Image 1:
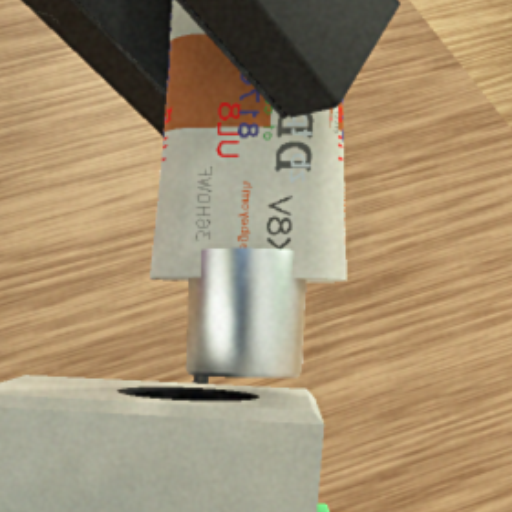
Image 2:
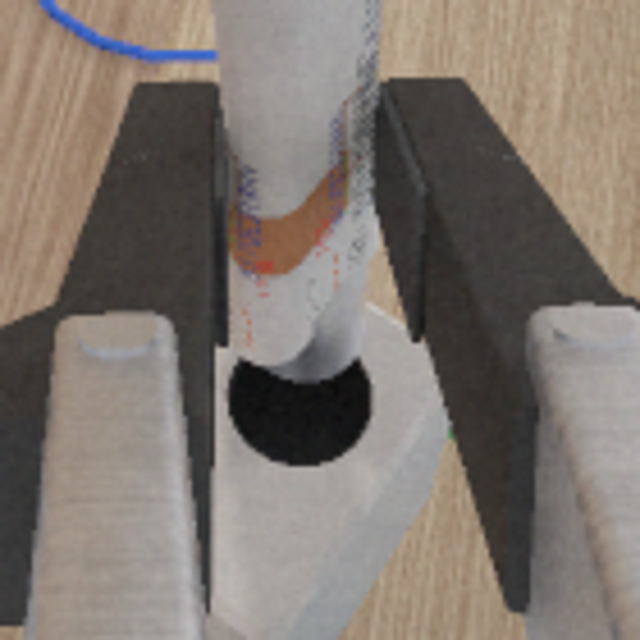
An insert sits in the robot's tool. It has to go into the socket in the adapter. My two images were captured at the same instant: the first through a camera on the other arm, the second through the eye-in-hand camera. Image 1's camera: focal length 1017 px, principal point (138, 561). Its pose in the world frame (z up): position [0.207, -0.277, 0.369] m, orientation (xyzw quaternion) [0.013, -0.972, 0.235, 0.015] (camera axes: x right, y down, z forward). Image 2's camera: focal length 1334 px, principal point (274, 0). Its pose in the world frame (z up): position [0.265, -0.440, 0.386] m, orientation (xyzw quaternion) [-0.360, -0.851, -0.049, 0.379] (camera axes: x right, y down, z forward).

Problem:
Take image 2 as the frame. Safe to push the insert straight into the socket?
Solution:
No. Swing the insert's back end 3° right, pivoting on its tip. Move the insert 7.3 mm toward the camera. Then guide it straight in.
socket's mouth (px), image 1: (188, 393)
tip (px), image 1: (243, 375)
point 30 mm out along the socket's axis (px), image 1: (201, 122)
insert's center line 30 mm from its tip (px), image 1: (253, 110)
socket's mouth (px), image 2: (300, 395)
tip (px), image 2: (305, 329)
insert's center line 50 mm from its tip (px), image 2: (303, 56)
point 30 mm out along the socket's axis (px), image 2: (313, 257)
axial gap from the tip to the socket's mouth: 2.1 mm
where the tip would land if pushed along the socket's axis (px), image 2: (304, 338)
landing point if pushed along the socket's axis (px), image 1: (242, 393)
